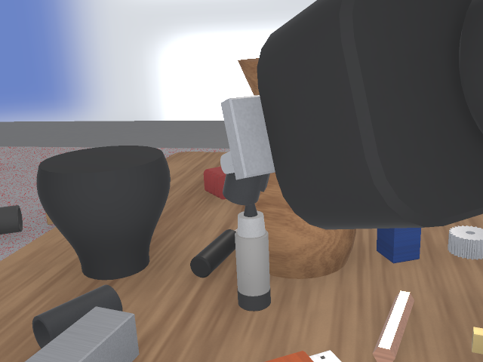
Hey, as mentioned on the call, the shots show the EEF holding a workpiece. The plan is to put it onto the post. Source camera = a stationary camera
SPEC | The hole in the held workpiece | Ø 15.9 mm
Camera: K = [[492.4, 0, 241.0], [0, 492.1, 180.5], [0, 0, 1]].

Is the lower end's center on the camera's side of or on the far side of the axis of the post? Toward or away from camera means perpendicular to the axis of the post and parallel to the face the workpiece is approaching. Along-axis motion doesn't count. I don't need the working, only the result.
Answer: far side
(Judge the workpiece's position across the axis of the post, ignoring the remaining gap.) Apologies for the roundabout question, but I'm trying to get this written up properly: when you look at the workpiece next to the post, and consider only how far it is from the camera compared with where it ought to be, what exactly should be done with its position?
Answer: Move it closer to the camera
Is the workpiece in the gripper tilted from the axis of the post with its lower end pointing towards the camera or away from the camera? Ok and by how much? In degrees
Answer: 14 degrees away
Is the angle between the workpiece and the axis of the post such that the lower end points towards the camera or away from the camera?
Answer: away
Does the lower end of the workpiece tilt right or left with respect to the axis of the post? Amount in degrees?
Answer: 13 degrees left
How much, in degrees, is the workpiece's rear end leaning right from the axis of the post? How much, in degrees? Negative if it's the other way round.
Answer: 13
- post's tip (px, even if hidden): [250, 202]
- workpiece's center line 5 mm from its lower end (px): [242, 187]
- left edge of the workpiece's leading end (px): [222, 192]
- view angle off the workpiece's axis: 59 degrees
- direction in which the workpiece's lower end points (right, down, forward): [-0.19, 0.85, 0.49]
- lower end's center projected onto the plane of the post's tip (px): [240, 201]
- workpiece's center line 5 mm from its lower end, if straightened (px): [240, 186]
